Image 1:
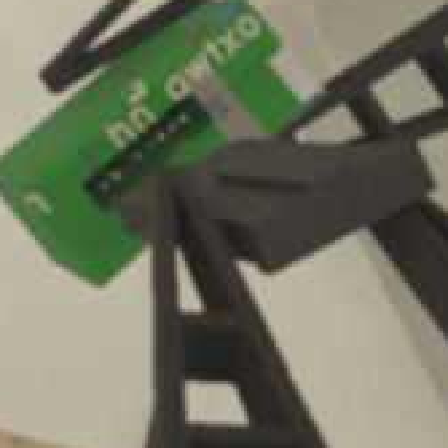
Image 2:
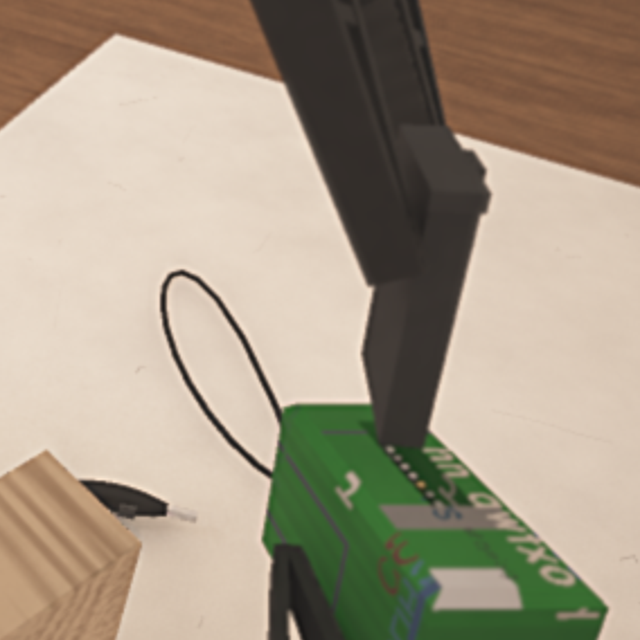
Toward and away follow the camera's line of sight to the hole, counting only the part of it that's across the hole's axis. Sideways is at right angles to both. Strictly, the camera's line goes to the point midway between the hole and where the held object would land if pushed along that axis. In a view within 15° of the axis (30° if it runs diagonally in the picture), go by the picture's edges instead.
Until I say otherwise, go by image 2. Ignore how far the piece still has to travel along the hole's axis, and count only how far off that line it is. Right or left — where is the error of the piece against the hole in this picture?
Left
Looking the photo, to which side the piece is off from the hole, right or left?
Left
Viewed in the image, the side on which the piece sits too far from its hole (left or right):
Left
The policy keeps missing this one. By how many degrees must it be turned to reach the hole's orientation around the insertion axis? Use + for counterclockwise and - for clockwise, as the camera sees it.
16°
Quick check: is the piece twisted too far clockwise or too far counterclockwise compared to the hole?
clockwise
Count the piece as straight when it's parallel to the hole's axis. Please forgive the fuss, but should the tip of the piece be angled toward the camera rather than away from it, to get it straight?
Yes
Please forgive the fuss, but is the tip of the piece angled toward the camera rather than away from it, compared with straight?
No
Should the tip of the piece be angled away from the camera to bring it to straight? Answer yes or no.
no
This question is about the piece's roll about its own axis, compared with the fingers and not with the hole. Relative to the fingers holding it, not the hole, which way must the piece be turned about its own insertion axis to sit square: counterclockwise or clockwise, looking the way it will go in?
Clockwise
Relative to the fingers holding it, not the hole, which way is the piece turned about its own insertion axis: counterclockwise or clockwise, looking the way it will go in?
Counterclockwise
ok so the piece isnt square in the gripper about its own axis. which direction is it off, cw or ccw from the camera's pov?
ccw
